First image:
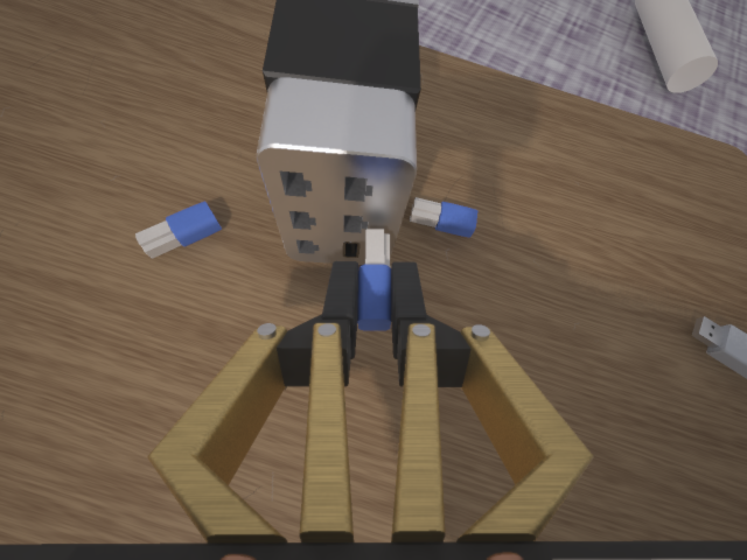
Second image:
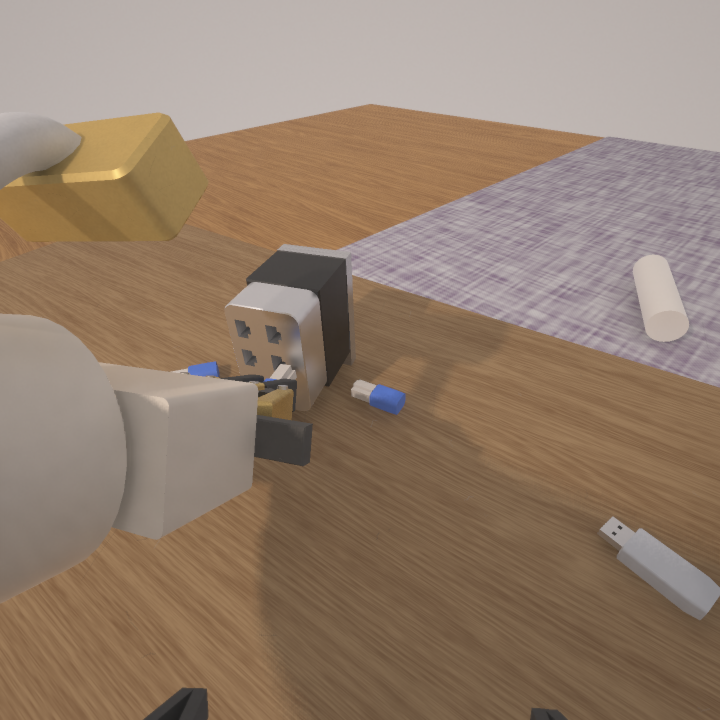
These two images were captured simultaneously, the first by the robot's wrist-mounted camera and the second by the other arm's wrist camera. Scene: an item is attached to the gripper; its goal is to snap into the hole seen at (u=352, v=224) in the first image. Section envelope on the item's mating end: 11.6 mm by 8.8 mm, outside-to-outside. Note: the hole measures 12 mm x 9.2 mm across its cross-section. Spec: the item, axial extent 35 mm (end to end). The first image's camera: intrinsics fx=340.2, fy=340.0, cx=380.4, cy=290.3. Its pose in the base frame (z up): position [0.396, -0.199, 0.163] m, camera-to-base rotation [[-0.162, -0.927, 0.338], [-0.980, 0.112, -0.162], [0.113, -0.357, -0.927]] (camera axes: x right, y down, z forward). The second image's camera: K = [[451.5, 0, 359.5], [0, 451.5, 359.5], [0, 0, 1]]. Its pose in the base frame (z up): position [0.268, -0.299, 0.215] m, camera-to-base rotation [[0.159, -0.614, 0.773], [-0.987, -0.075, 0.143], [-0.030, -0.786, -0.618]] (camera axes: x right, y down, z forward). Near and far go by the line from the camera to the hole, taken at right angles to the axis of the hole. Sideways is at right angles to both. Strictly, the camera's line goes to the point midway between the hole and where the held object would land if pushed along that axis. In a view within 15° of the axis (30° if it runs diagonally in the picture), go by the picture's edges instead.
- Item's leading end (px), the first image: (375, 237)
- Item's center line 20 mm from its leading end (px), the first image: (374, 285)
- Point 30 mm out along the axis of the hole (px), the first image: (349, 298)
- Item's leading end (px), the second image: (287, 372)
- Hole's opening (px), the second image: (277, 363)
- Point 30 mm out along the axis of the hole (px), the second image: (251, 396)
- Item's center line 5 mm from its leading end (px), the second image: (283, 377)
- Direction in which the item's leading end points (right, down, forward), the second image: [0.32, -0.58, 0.75]
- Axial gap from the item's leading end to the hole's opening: 4.2 mm
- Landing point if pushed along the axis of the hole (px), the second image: (290, 368)
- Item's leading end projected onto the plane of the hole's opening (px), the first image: (375, 227)

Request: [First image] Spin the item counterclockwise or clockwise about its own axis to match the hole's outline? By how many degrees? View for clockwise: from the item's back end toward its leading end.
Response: 5° clockwise

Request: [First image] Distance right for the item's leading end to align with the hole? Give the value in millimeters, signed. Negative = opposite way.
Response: -8.6

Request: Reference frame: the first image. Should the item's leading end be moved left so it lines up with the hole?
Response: Yes

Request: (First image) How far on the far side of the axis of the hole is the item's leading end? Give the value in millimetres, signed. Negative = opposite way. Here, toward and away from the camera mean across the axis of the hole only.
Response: 1.5

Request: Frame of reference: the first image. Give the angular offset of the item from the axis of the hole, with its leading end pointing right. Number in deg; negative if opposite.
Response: -1

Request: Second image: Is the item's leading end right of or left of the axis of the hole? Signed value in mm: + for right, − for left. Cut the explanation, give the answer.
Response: 7.8

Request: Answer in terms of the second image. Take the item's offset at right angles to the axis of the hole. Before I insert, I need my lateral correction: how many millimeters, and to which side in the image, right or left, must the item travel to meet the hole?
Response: 7.8 mm, left
